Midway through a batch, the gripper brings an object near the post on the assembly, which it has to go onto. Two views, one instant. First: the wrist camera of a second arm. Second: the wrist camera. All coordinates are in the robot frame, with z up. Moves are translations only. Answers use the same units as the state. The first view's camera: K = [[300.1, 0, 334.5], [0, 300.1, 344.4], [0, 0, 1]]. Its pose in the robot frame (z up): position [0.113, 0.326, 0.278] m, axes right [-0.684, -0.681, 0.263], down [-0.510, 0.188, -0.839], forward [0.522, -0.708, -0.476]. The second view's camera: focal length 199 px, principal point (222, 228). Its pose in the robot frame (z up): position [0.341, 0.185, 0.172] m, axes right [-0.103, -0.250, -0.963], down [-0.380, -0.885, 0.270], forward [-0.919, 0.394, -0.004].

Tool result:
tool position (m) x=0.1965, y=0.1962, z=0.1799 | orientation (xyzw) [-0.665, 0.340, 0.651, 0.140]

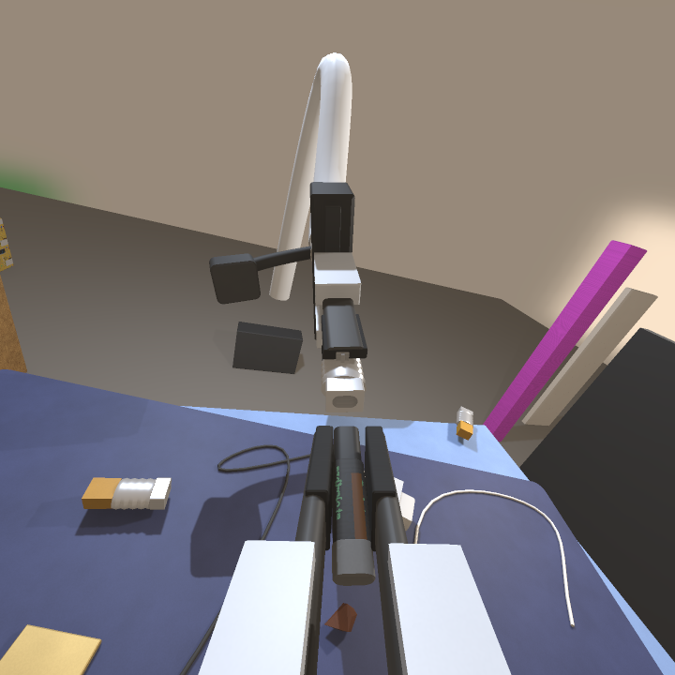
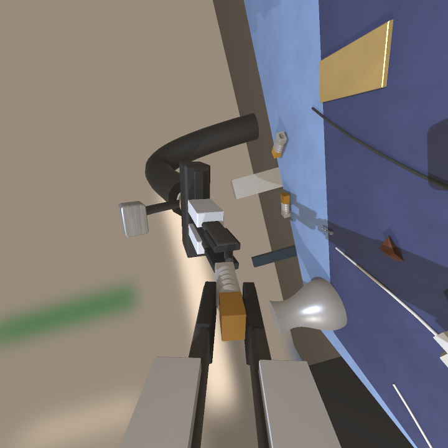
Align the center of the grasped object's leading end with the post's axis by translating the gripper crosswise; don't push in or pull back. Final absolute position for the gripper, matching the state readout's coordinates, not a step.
x=0.1958, y=0.1948, z=0.1749
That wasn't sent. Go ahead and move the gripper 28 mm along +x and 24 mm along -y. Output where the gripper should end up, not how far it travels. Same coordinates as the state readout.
x=0.2245, y=0.1722, z=0.1799
